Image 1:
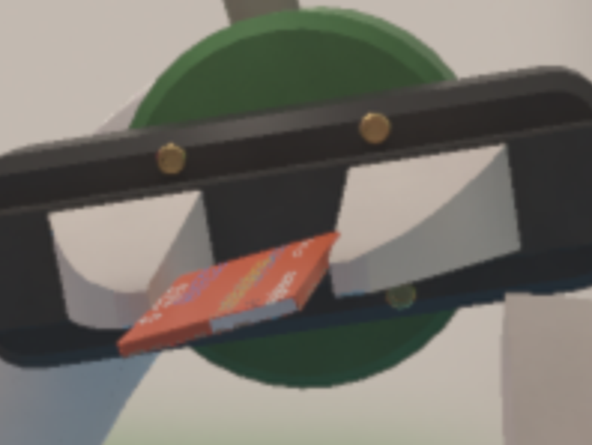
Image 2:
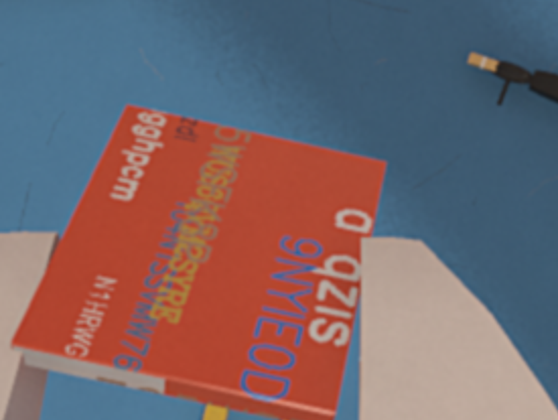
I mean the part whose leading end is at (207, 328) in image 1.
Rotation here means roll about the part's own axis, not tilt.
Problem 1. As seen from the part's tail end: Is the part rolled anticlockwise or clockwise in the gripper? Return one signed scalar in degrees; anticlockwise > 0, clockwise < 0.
-9
